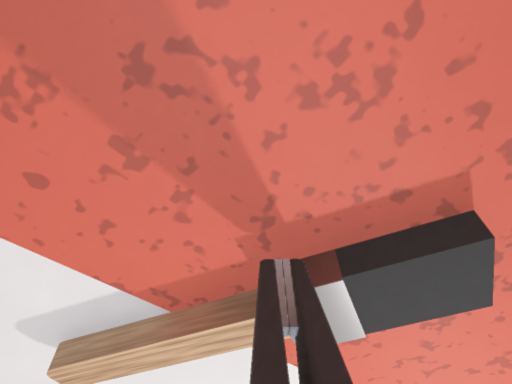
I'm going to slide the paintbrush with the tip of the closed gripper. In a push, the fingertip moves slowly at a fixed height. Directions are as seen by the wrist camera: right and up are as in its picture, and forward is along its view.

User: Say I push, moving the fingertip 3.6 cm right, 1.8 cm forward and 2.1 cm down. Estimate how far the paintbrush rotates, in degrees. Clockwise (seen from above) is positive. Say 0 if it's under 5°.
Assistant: 20

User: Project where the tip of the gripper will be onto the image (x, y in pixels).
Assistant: (373, 308)

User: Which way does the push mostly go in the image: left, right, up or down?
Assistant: right

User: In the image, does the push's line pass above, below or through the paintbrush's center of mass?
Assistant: Above it
